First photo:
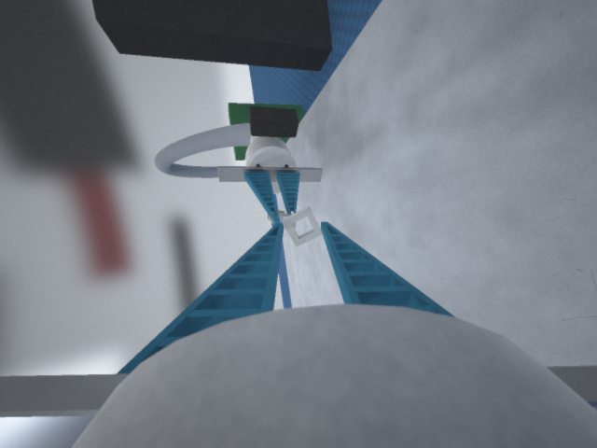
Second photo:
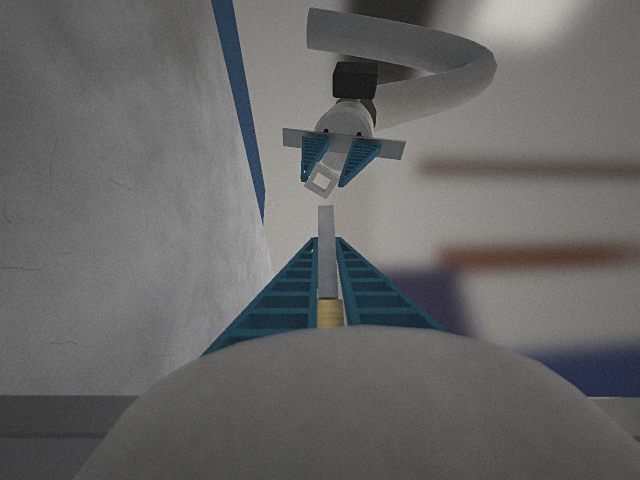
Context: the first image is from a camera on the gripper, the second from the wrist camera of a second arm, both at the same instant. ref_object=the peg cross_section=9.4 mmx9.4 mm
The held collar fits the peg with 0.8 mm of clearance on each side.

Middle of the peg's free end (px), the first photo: (290, 222)
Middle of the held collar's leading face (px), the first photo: (302, 225)
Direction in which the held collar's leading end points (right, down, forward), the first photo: [-0.04, -0.36, 0.93]
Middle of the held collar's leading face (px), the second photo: (321, 182)
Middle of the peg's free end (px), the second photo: (325, 209)
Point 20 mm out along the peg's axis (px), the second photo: (324, 188)
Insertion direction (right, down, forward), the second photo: [0.00, 0.83, -0.56]
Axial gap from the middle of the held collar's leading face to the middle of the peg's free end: 25 mm
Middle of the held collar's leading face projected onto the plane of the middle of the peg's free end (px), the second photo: (321, 208)
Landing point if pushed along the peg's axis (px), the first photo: (293, 222)
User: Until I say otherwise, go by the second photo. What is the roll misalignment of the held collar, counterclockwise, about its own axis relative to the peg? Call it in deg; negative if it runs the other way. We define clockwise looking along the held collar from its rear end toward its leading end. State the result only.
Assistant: +28
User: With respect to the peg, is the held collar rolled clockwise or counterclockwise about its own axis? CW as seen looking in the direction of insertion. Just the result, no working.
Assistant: Counterclockwise
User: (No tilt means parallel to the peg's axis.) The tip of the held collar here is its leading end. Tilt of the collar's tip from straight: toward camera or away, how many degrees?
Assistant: Toward, 14°
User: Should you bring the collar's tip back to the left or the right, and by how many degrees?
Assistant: The right, 10°
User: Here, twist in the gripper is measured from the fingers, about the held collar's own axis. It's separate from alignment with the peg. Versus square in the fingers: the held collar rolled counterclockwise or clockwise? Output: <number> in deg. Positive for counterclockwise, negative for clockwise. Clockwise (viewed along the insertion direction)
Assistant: +26
